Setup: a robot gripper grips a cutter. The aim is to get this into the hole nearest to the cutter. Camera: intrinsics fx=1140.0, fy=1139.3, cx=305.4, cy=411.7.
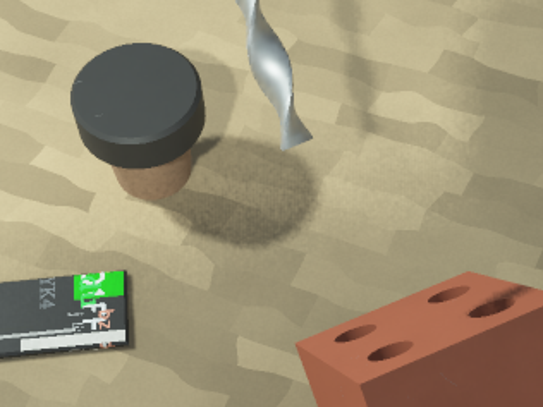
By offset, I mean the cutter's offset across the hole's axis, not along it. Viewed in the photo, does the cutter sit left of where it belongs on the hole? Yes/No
Yes
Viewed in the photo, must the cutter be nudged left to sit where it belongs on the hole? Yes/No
No
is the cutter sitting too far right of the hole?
no
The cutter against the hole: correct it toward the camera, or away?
away
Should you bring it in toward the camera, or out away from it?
Out away from it
